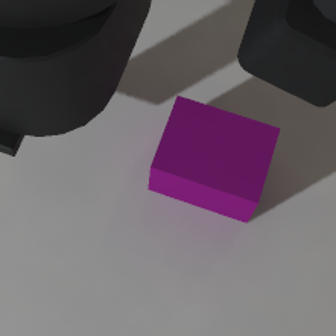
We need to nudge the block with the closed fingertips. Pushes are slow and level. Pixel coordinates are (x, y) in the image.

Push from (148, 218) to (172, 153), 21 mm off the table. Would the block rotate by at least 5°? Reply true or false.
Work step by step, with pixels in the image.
In the image, it goes mostly up.
The center of mass is at (212, 159). Projected to the push's height, it's at (214, 152).
The push's line passes left of the center of mass.
Pushing up, left of the center of mass, turns it clockwise.
Answer: true
